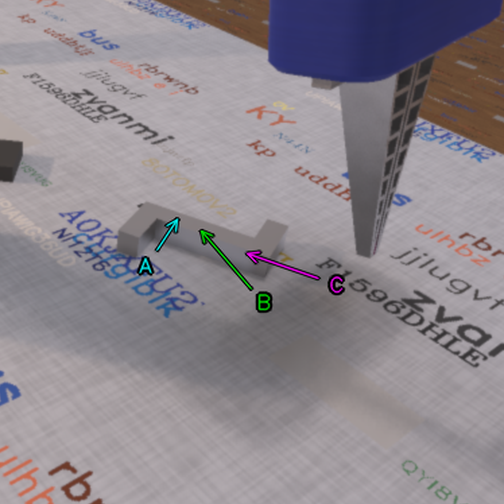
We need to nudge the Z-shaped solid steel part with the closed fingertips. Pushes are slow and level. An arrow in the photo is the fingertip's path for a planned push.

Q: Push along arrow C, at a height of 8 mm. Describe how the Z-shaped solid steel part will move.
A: It slides along with almost no turn.
